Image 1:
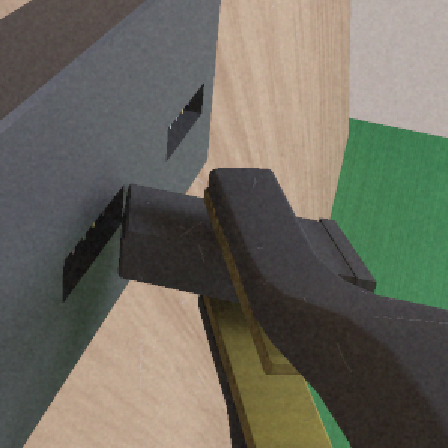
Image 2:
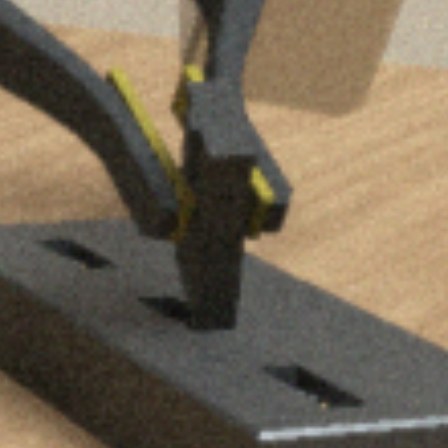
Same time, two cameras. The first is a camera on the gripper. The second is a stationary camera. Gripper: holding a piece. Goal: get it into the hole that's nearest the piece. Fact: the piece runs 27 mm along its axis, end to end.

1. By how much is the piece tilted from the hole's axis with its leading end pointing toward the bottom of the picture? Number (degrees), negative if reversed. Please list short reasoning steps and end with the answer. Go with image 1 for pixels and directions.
Leading end at (123, 226)
20 mm back along its center line: (290, 260)
If it were straight, that would be at (292, 274)
The difference has a component of 14.6 px toward the top of the picture
At about 8.89 px/mm, that's 14.6 / 8.89 = 1.6 mm
Its back end leans asin(1.6 / 20) = 5° that way, so its leading end points toward the bottom of the picture
Final answer: 5
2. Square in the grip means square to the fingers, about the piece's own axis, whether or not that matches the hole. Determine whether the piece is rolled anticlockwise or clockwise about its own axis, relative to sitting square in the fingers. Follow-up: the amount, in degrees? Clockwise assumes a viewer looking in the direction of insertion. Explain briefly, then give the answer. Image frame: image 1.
Across its leading end, its midline runs from (119, 247) to (127, 204)
Square in the fingers, that would run from (119, 244) to (127, 207)
So it's rolled about 15° clockwise
Final answer: 15 deg clockwise
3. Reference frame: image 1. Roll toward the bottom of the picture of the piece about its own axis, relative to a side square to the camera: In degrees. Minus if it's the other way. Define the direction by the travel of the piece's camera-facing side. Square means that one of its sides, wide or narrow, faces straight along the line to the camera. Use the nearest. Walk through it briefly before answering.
Across its leading end, its midline runs from (119, 247) to (127, 204)
Square to the camera, that would run from (119, 249) to (127, 203)
So it's rolled about 19° toward the bottom of the picture
Final answer: 19
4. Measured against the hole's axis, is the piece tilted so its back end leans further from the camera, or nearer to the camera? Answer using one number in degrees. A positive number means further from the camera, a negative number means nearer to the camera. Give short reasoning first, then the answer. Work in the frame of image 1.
If it were straight, the piece would be seen about 73° from end-on
It's seen about 92° from end-on
Its back end leans 92 - 73 = 19° further from the camera, so its leading end points nearer to the camera
Final answer: 19
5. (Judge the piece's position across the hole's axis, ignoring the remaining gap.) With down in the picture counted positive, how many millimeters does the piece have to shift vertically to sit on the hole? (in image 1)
2.6 mm
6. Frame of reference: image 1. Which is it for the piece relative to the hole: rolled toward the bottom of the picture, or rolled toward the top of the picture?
up
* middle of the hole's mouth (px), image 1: (95, 240)
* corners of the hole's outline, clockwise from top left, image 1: (123, 184), (122, 222), (62, 304), (62, 261)
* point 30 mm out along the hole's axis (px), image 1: (353, 318)
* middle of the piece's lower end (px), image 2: (204, 292)
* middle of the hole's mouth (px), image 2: (183, 313)
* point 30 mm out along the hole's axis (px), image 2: (196, 91)
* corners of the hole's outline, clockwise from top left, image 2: (134, 298), (173, 296), (234, 329), (194, 332)
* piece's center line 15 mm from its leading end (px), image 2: (213, 196)
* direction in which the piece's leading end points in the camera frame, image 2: [-0.04, 0.84, 0.55]
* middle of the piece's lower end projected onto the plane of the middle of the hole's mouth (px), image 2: (203, 315)
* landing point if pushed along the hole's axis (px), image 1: (100, 219)
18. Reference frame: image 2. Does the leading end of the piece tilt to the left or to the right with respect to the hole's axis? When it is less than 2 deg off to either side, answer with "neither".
neither
